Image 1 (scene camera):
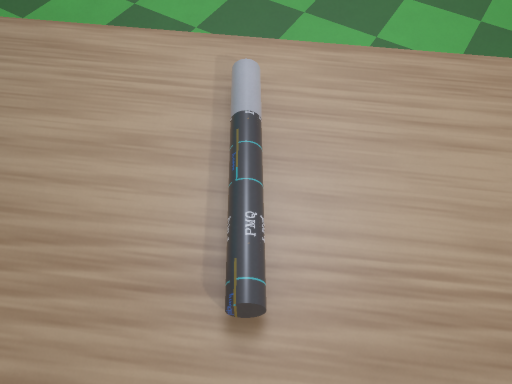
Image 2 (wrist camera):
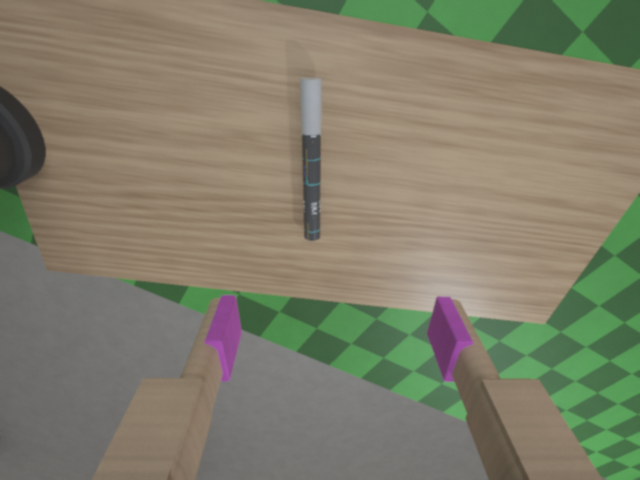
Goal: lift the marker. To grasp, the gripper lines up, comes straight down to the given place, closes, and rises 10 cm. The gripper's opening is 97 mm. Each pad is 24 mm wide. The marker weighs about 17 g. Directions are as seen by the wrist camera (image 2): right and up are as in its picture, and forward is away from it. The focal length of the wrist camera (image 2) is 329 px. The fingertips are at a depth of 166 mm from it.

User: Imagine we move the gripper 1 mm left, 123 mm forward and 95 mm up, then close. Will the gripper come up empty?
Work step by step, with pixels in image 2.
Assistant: Open fingertips: (272, 174) and (382, 175)
Their height above the table: 8 mm
Way in: clear.
The fingers overlap it by 8 mm from their tips.
Width at the pads: 15 mm
Once gripped, the pads press on it about 5° from head-on.
Weight: about 17 g
Center of mass: (311, 167), 7 mm horizontally from the middle of where it's gripped
The pads can hold that.
Answer: No.
